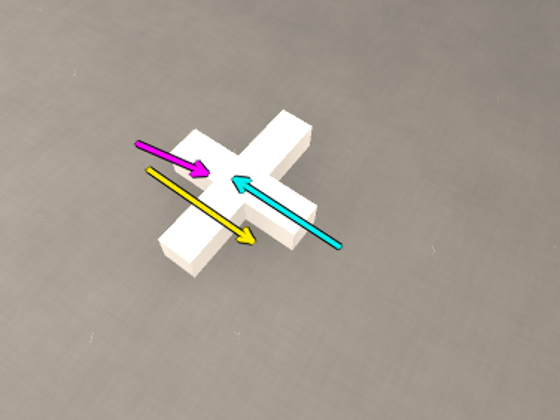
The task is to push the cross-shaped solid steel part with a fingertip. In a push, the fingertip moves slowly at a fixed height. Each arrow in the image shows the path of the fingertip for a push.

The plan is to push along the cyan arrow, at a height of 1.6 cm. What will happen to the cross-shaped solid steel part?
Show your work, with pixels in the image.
The push goes from [339, 246] to [235, 179].
In the image, it goes mostly left.
The center of mass is at [242, 187].
The push's line passes through the center of mass.
Pushing left, through the center of mass, slides it with almost no turn.
Answer: It slides along with almost no turn.
